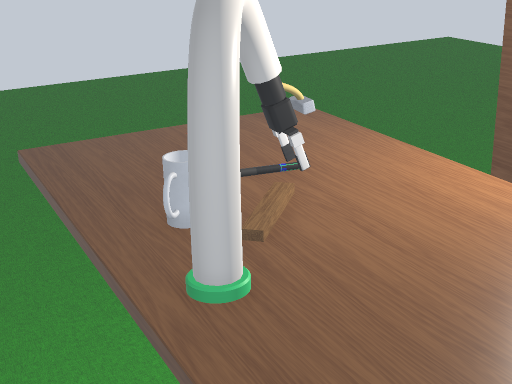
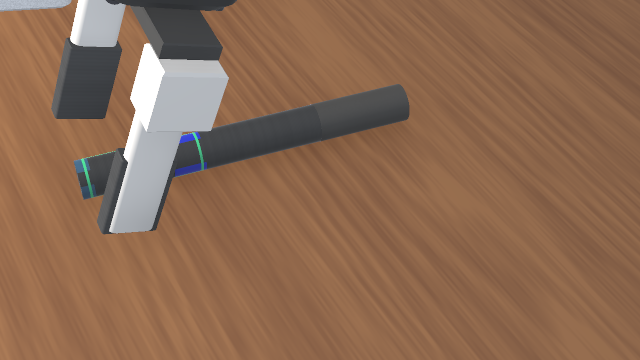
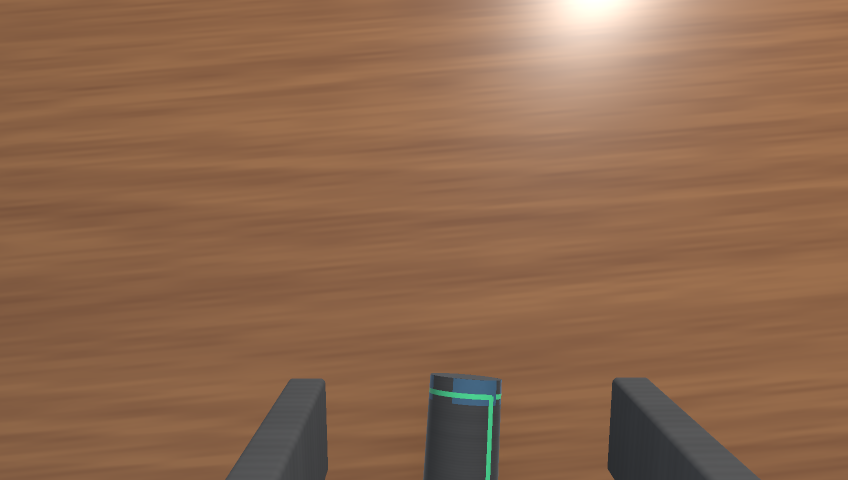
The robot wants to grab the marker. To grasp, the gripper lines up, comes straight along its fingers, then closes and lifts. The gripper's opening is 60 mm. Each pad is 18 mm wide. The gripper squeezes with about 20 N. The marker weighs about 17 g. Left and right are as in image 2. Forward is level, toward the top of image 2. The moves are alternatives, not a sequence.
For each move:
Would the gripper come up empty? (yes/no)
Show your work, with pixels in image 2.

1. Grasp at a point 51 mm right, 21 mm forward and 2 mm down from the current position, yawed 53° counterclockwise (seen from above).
Open fingertips: (164, 124) and (304, 147)
Their height above the table: 10 mm
Way in: a finger hits the marker at (313, 118).
Answer: yes

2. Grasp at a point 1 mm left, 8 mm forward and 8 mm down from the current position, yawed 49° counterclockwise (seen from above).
Open fingertips: (38, 152) and (174, 183)
Their height above the table: 3 mm
Way in: a finger hits the marker at (194, 138).
Answer: yes
